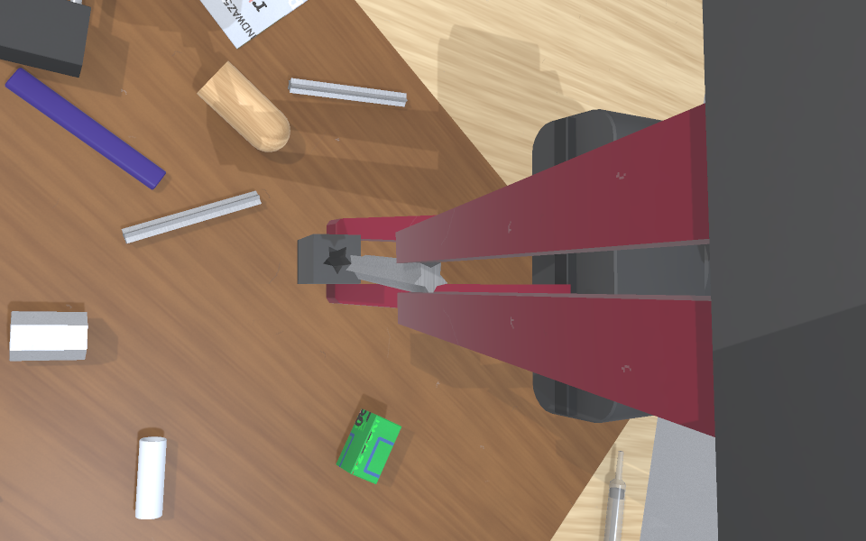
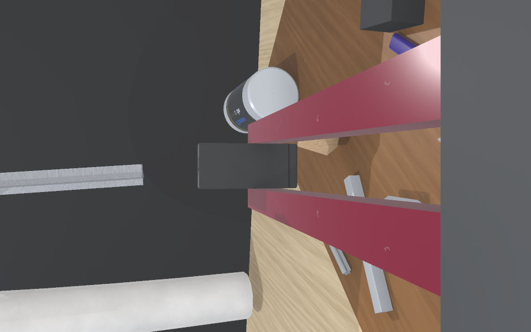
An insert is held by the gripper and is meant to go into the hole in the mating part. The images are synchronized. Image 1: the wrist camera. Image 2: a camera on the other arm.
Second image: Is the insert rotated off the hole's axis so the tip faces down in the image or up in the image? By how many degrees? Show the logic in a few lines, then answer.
Tip at (142, 173)
30 mm back along its center line: (55, 179)
If it were straight, that would be at (55, 173)
The difference has a component of 5.5 px down in the image
At about 2.82 px/mm, that's 5.5 / 2.82 = 2.0 mm
Its rear end leans asin(2.0 / 30) = 4° that way, so its tip points up in the image
So: up, 4°
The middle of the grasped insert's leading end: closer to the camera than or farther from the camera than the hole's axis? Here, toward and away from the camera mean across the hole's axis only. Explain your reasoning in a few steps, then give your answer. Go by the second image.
Tip at (142, 173), hole at (198, 166)
Gap along the axis ≈ 20.4 mm
Pushed straight in, it lands at (198, 173)
Its miss has a component of 0.2 px closer to the camera
Scale that way ≈ 0.09 px/mm
Offset = 0.2 / 0.09 = 2.2 mm
So: closer
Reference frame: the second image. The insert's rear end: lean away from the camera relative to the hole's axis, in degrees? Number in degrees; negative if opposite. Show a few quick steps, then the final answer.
If it were straight, the insert would be seen about 95° from end-on
It's seen about 95° from end-on
Its rear end leans 95 - 95 = 0°
So: 0
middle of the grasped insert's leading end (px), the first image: (358, 265)
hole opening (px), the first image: (337, 259)
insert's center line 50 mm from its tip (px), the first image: (404, 273)
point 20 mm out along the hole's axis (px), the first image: (350, 256)
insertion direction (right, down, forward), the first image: [-0.33, 0.02, 0.95]
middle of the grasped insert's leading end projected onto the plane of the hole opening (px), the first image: (344, 267)
